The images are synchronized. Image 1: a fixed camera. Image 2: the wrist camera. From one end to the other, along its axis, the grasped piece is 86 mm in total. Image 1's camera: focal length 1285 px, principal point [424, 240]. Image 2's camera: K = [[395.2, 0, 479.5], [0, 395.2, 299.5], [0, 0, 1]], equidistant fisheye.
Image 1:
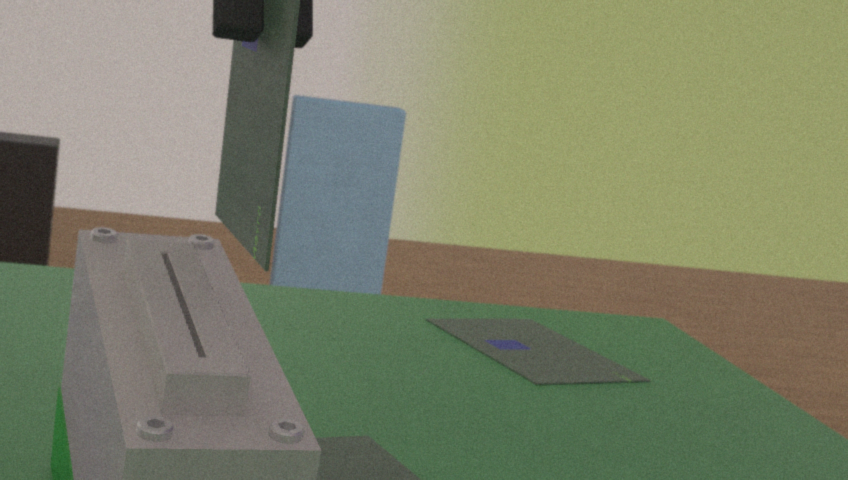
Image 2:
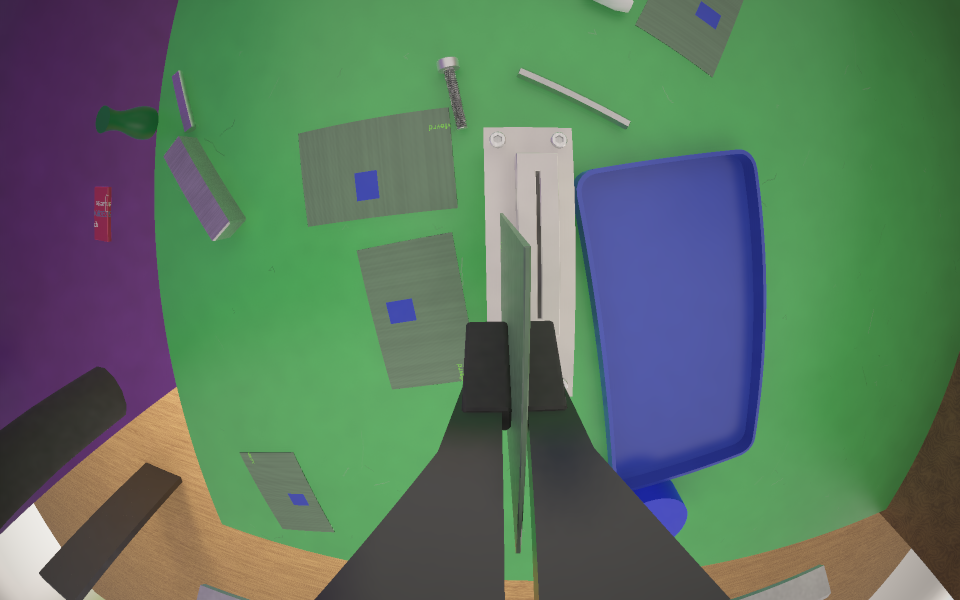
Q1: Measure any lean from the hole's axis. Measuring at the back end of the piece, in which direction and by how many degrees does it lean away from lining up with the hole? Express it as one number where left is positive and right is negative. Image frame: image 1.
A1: +2.2°

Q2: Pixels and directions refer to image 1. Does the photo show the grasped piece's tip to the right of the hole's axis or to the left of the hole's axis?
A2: right

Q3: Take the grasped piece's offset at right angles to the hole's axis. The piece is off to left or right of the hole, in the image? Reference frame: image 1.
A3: Right

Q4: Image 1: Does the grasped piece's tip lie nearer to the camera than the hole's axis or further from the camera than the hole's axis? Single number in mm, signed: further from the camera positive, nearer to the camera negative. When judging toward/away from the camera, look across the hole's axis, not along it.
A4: +18.7

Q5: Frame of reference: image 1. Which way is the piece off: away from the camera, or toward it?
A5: away

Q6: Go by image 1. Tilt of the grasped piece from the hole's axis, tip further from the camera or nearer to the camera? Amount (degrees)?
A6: nearer, 7.3 degrees

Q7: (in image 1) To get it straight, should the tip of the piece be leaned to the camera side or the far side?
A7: Lean it 7.3° to the far side.
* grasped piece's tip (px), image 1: [239, 241]
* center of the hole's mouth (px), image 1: [182, 299]
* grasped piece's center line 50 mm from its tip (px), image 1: [264, 12]
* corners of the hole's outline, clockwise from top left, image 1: [162, 253], [168, 253], [206, 354], [198, 354]
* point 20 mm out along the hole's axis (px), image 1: [195, 208]
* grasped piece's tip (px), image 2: [502, 291]
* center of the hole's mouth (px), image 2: [539, 244]
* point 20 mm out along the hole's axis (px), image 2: [546, 244]
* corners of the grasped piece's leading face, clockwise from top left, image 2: [500, 217], [502, 217], [503, 359], [501, 359]
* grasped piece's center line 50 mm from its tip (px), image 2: [510, 345]
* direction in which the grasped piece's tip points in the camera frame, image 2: [0.02, -0.26, 0.96]
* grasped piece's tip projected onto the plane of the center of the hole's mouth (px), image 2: [501, 289]
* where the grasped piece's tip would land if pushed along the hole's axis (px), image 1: [234, 274]
